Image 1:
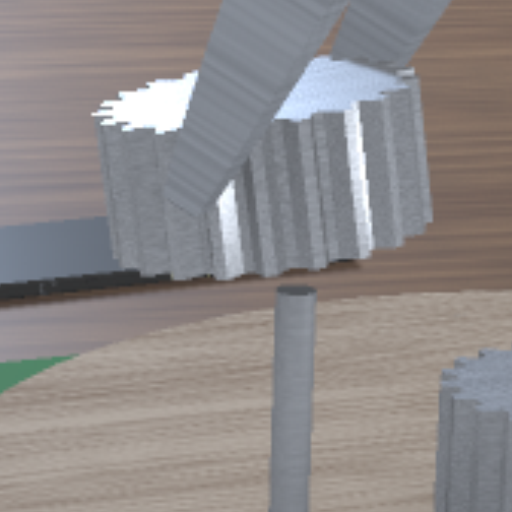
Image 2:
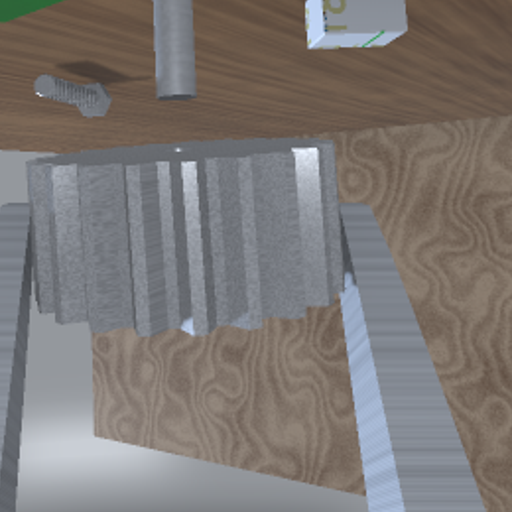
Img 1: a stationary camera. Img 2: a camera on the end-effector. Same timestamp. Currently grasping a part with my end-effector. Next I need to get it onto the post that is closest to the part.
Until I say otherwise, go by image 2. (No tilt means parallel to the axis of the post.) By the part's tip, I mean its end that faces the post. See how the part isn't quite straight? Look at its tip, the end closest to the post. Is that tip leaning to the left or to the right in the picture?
Left
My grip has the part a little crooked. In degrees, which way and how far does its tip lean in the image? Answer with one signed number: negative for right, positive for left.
1.6°
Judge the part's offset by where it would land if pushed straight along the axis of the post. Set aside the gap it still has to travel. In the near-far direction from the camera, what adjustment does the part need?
Move it nearer the camera.
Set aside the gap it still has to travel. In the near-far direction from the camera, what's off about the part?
It's too far from the camera.
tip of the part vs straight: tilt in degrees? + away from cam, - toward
-8.2°
